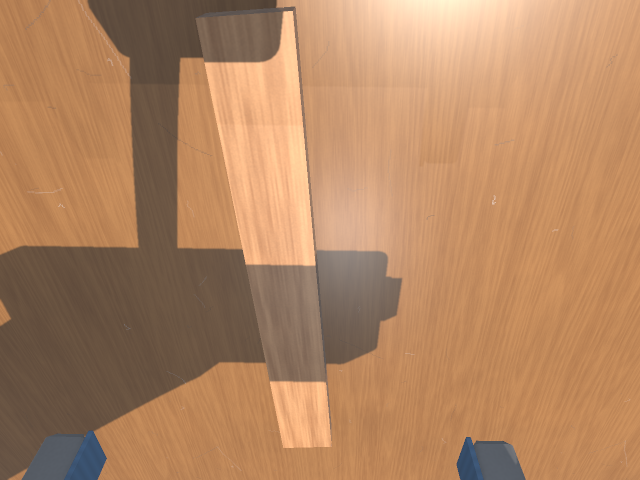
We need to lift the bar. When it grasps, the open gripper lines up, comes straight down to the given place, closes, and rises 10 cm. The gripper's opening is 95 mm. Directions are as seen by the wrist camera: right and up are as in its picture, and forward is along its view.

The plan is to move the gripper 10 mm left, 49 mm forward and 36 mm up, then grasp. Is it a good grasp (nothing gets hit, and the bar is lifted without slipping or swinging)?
No.

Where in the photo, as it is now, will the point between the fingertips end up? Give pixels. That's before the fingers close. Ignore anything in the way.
(265, 288)

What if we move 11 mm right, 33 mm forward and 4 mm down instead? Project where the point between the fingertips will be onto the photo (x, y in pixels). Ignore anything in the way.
(322, 410)

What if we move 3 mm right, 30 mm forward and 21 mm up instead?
(298, 341)
